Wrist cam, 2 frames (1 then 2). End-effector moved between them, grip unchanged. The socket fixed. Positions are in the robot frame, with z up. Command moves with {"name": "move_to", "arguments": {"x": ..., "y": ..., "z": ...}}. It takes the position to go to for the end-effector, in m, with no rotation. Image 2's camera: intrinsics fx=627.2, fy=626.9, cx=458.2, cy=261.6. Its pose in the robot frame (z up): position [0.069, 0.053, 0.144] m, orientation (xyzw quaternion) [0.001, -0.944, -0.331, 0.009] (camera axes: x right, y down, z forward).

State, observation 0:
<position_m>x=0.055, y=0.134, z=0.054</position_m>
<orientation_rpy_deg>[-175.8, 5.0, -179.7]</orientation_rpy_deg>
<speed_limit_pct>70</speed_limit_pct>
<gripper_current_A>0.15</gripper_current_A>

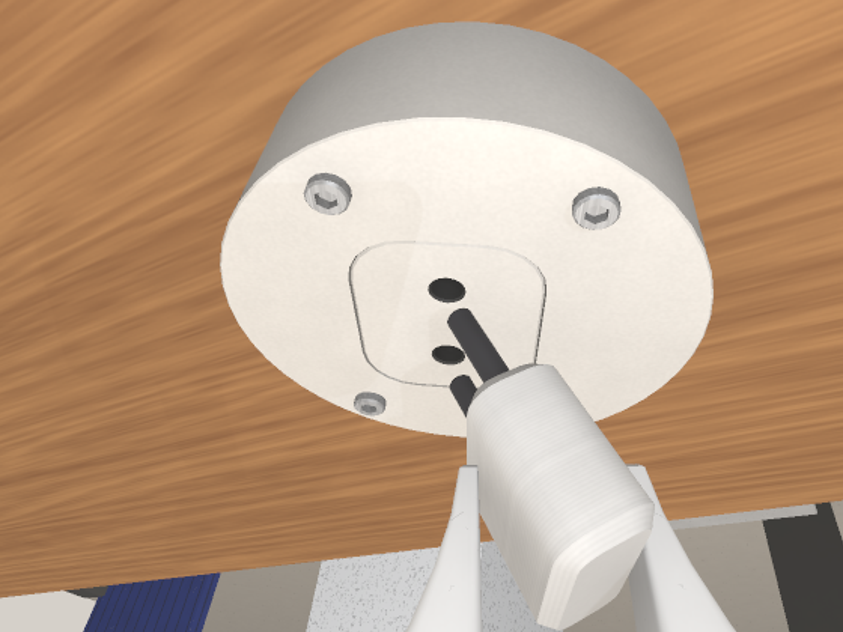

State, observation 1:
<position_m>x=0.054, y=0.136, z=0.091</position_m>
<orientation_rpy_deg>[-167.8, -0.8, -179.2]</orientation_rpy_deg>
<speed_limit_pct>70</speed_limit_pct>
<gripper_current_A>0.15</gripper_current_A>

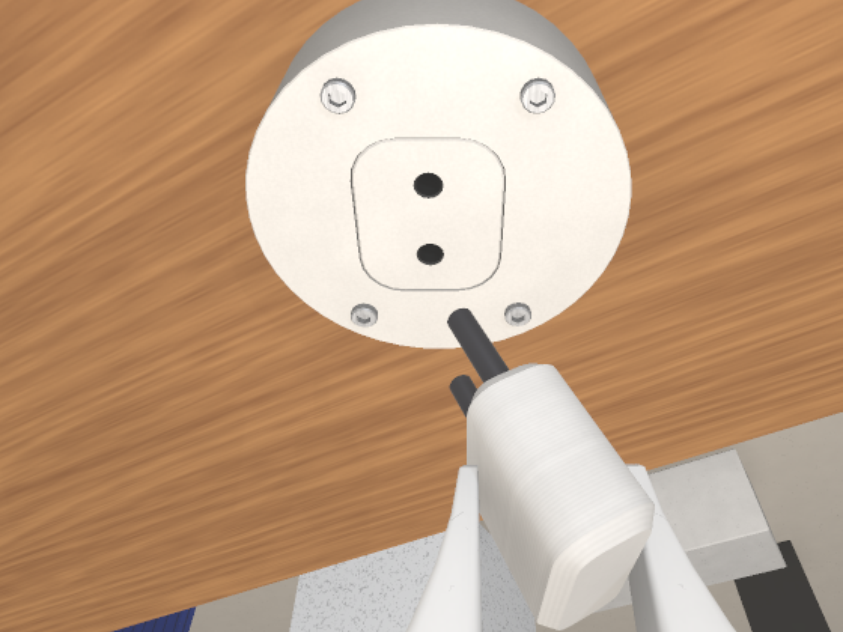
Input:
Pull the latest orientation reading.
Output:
[-167.8, -0.8, -179.2]
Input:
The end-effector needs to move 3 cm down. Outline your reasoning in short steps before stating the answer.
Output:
Now at x=0.054, y=0.136, z=0.091
Move by x=0.000, y=0.000, z=-0.030
x: 0.054 + 0.000 = 0.054
y: 0.136 + 0.000 = 0.136
z: 0.091 - 0.030 = 0.061
So: {"name": "move_to", "arguments": {"x": 0.054, "y": 0.136, "z": 0.061}}
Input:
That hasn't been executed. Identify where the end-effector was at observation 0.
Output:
x=0.055, y=0.134, z=0.054
